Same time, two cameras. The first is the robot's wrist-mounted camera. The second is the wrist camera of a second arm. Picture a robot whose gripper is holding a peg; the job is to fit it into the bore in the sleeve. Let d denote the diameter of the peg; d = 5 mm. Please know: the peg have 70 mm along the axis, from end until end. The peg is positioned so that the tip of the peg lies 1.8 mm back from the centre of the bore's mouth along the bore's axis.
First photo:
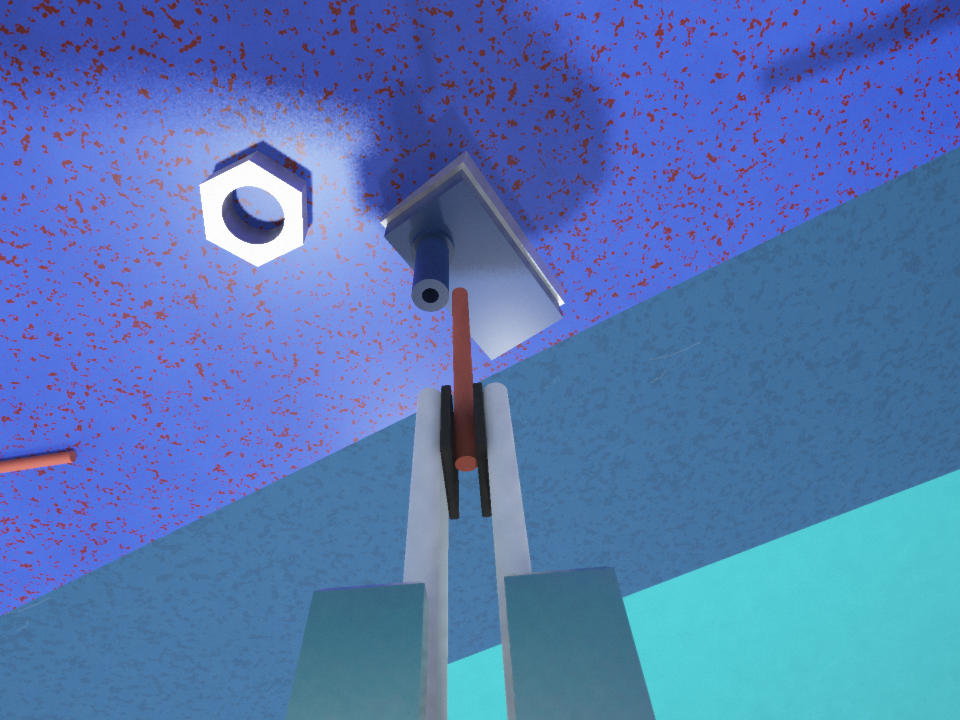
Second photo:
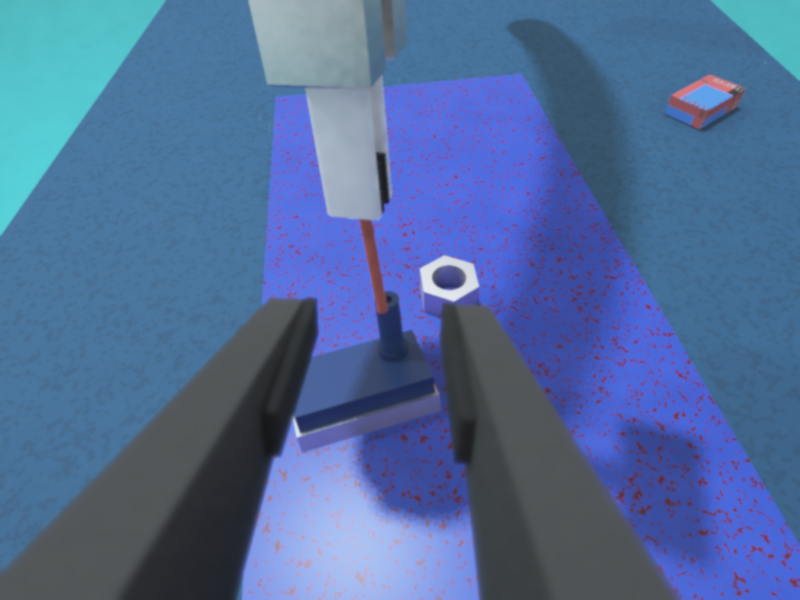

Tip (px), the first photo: (459, 294)
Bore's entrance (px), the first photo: (430, 295)
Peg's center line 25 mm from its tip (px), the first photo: (461, 341)
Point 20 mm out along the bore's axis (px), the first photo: (428, 330)
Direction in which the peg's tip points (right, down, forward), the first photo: [-0.06, -0.60, 0.80]
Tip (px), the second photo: (382, 309)
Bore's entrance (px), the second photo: (386, 299)
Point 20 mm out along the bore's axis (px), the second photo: (382, 265)
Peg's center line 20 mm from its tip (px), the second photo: (376, 275)
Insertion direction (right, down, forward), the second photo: [0.08, 0.75, 0.66]
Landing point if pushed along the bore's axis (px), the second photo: (382, 312)
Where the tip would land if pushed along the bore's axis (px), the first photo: (459, 291)

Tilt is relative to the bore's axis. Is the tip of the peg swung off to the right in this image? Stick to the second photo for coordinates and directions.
Yes.

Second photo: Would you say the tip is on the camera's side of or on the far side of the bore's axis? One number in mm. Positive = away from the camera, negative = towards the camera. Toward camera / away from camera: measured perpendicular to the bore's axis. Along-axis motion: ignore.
-9.1

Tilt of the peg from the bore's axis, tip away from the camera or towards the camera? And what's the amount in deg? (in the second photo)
0.7 deg towards

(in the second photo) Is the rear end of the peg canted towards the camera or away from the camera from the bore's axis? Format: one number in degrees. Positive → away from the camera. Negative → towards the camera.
0.7

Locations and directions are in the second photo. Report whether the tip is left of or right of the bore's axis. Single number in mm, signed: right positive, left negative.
-2.6

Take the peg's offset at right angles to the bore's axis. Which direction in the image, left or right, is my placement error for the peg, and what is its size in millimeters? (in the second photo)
Left, 2.6 mm
